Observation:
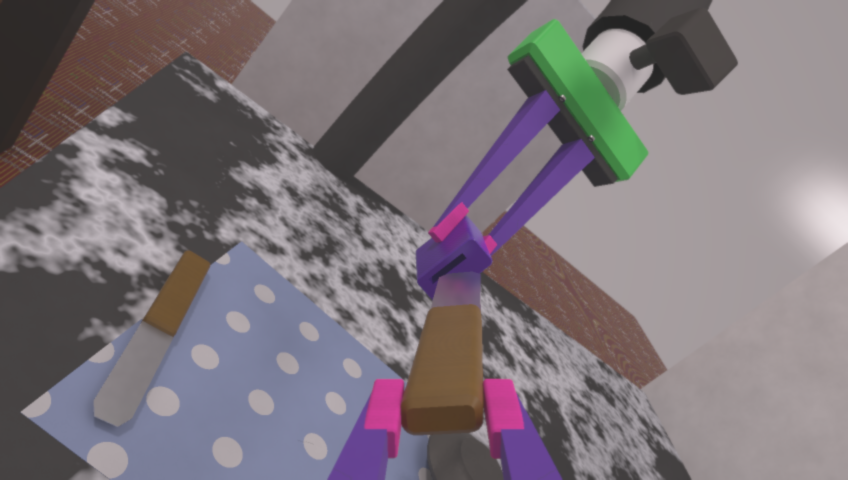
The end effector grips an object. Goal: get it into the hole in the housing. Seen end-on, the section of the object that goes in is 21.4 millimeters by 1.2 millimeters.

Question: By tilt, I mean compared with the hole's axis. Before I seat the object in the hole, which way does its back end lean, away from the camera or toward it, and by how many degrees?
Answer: Toward the camera, by 11 degrees.
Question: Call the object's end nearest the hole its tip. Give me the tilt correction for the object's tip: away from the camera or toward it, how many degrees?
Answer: Toward the camera, 11°
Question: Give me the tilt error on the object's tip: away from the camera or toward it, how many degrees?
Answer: Away from the camera, 11°
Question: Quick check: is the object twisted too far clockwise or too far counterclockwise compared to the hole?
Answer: clockwise
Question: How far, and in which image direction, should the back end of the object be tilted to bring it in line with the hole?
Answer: 5° to the right
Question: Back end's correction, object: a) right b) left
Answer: a
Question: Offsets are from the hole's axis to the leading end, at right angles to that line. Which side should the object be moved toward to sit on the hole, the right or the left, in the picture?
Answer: left
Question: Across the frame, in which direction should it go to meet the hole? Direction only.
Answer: left
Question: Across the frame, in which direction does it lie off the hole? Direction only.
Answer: right
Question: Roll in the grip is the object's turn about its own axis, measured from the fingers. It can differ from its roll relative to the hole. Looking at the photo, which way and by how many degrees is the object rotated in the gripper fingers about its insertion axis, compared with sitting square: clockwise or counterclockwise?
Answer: counterclockwise, 6°
